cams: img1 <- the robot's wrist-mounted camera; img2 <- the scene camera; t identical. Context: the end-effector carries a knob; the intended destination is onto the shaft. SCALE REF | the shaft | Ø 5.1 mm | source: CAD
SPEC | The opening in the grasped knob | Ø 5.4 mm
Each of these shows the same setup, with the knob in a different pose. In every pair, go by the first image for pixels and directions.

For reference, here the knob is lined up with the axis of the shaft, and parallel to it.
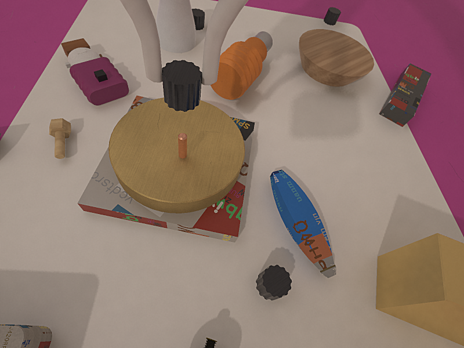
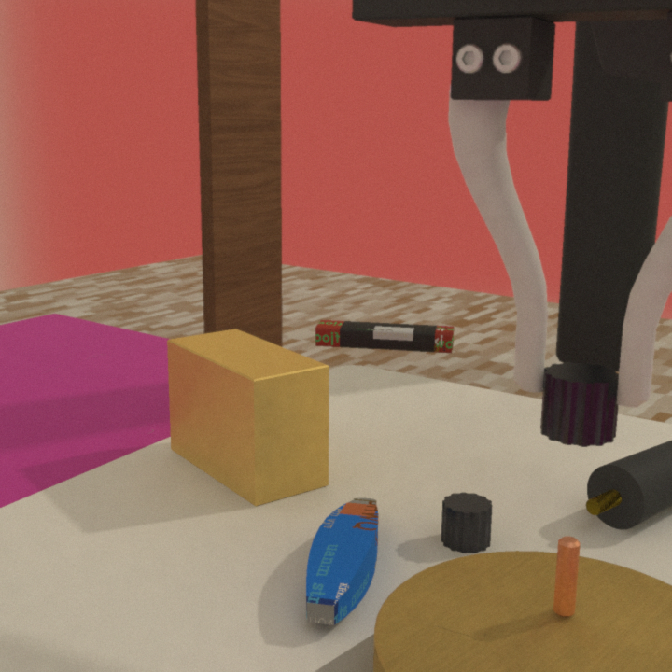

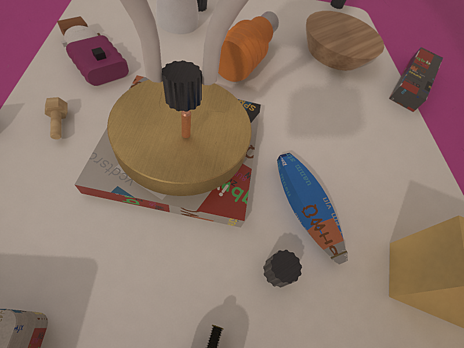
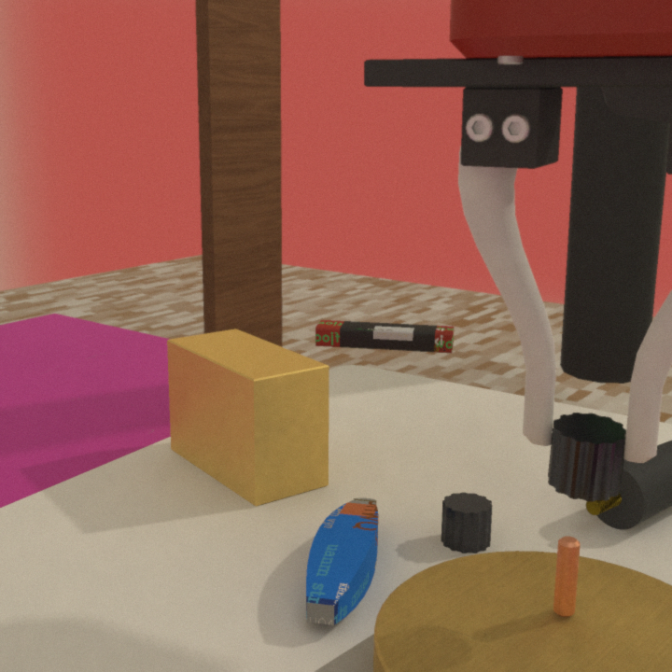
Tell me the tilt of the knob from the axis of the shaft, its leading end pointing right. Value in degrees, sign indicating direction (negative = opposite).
3
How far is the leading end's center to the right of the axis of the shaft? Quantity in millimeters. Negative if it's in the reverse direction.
-1
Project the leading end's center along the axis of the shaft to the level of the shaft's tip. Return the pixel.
(183, 118)

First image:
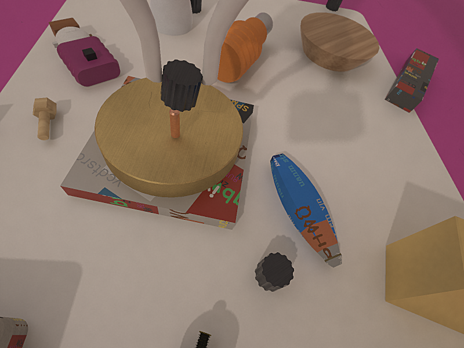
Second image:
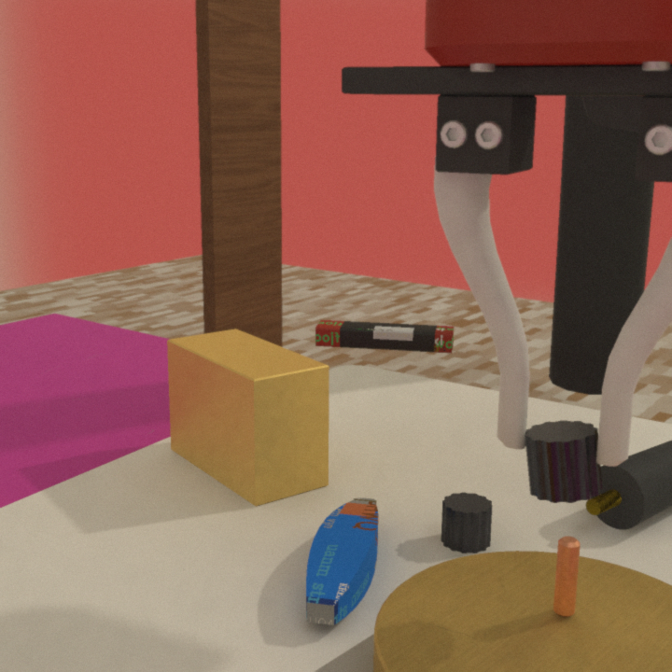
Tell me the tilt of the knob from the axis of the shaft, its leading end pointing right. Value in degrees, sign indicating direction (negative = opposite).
-9
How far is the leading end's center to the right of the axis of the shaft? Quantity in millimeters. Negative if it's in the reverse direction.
2
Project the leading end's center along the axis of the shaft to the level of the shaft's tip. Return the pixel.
(179, 115)
